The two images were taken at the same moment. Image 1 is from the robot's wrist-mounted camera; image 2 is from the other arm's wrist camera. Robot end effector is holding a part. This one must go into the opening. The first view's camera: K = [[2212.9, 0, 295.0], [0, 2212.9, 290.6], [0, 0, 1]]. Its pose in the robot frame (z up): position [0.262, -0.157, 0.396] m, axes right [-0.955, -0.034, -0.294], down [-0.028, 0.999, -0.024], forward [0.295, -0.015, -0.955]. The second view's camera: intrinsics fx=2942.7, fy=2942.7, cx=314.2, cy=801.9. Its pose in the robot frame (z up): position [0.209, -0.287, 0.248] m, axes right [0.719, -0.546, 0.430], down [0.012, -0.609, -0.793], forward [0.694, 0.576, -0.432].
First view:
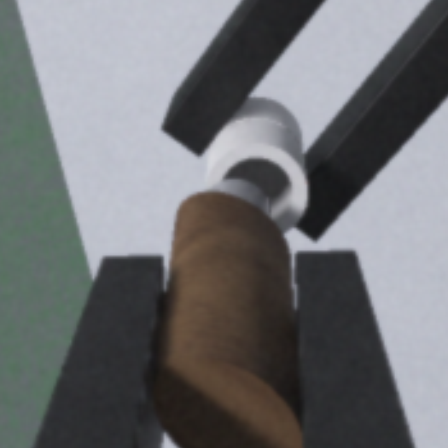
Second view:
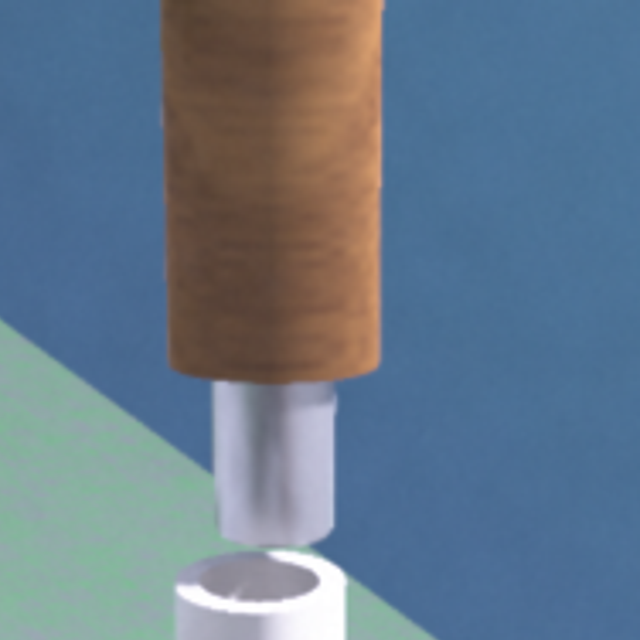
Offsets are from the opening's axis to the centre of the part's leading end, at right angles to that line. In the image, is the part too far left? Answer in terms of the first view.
Yes
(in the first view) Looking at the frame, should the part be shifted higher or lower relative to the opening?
Higher
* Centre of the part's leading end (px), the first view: [234, 213]
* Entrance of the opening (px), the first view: [256, 193]
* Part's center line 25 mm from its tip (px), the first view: [232, 283]
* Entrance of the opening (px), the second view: [259, 580]
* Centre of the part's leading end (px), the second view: [274, 528]
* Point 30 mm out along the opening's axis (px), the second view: [255, 96]
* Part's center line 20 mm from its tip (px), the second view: [272, 212]
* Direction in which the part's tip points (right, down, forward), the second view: [0.00, 0.90, 0.43]
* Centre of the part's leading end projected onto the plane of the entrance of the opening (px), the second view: [274, 566]
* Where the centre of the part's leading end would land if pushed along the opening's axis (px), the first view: [234, 207]
